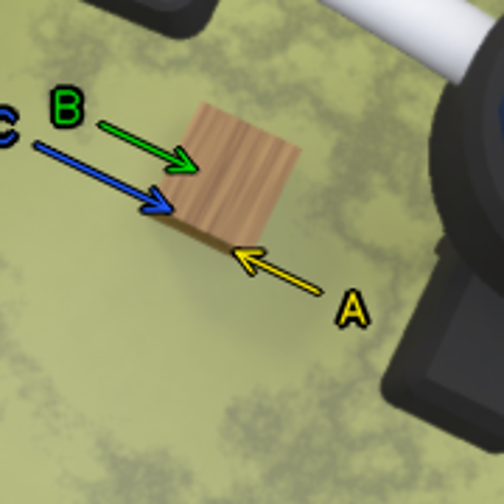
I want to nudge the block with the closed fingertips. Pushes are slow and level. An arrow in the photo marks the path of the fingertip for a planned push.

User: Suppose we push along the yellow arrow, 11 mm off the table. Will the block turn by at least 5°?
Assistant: Yes.

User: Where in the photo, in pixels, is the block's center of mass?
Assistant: (222, 182)

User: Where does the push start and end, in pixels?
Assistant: From (318, 292) to (237, 252)
